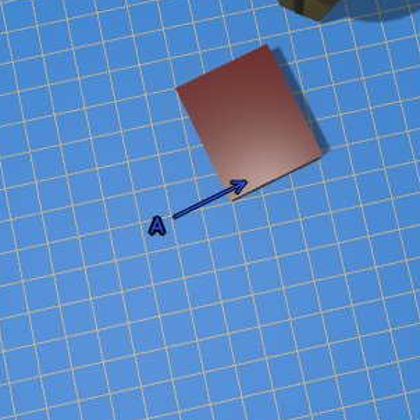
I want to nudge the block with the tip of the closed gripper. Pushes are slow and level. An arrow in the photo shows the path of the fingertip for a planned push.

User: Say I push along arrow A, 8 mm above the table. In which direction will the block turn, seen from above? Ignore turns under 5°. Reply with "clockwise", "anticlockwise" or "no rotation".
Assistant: anticlockwise
